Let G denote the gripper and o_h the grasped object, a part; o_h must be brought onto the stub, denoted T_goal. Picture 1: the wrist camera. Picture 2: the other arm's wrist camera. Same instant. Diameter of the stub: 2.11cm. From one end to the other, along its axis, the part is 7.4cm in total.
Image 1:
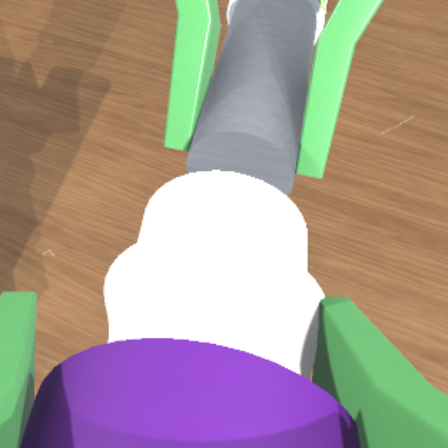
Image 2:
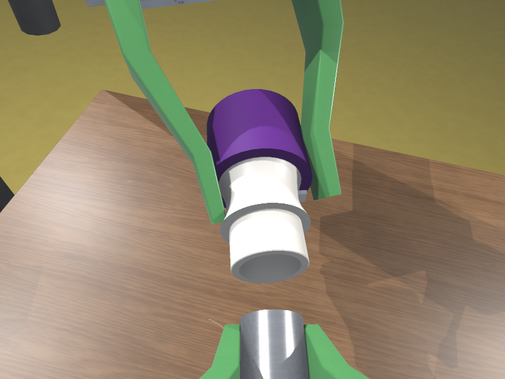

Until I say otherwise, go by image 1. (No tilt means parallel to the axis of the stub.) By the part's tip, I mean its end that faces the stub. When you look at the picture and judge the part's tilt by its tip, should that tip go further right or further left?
The tip should go further right.
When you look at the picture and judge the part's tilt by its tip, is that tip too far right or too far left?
The tip is too far left.
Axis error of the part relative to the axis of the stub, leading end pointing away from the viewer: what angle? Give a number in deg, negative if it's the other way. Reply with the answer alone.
+1
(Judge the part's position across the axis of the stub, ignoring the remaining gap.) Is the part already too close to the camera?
Yes
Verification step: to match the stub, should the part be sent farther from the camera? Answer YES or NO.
YES
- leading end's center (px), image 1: x=224, y=230
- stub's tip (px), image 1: x=239, y=173
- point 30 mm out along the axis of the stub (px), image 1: x=210, y=298
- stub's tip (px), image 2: x=271, y=319
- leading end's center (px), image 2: x=270, y=268
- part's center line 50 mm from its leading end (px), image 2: x=257, y=164
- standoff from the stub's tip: 17.4 mm
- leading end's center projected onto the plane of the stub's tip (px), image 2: x=272, y=317
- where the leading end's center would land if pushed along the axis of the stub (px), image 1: x=240, y=163
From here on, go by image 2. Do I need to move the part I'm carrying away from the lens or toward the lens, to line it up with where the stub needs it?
I need to move it away from the lens.
